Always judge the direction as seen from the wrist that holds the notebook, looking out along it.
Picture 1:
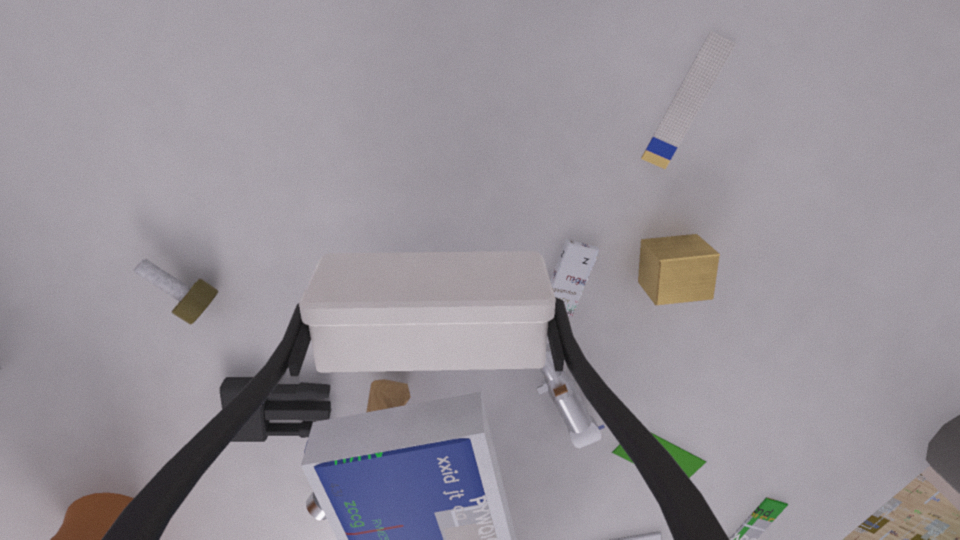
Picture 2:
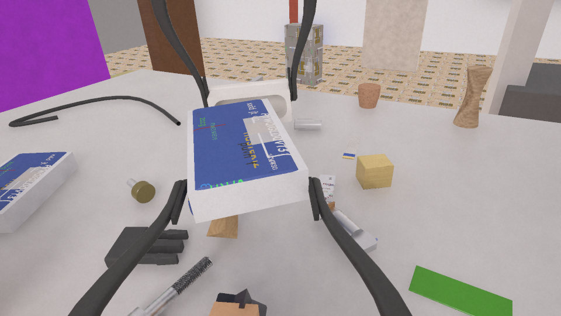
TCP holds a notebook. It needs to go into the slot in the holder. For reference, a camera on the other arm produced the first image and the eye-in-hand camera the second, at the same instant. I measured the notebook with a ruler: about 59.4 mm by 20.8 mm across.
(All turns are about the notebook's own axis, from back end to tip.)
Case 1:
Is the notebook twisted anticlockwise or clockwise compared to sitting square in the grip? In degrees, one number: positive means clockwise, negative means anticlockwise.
-4.7

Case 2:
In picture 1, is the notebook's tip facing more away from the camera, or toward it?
Toward
